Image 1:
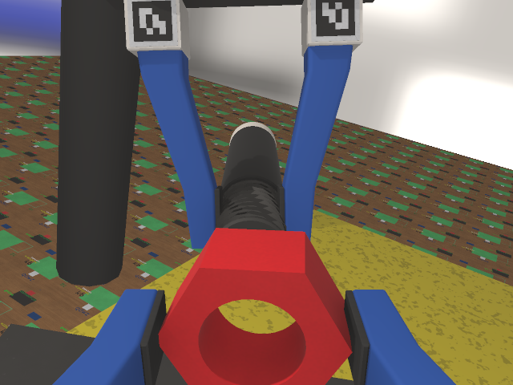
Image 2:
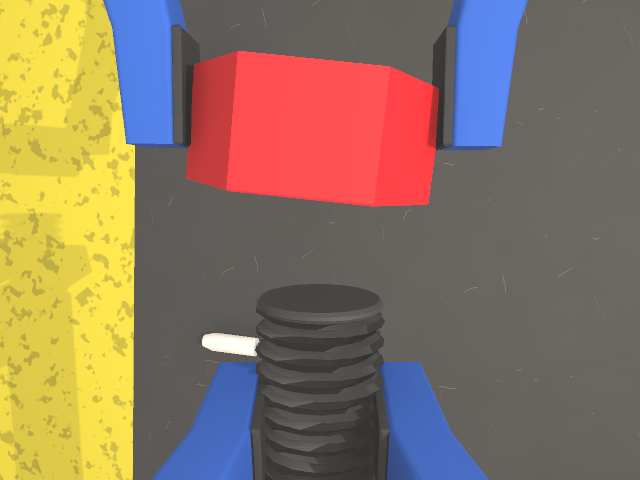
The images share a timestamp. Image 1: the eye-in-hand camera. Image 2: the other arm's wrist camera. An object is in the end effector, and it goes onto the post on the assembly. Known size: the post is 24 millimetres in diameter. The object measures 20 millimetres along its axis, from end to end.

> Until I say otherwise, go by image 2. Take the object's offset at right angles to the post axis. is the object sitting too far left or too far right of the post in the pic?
too far left

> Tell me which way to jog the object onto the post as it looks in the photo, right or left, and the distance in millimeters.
Right, 2.6 millimeters

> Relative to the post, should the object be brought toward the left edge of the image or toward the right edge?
It should be brought toward the right edge.

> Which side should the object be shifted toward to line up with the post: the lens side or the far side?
the lens side

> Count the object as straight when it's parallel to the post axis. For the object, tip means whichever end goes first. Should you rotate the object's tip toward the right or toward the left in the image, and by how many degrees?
Toward the right, 6°

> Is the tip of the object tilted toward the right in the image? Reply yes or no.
no
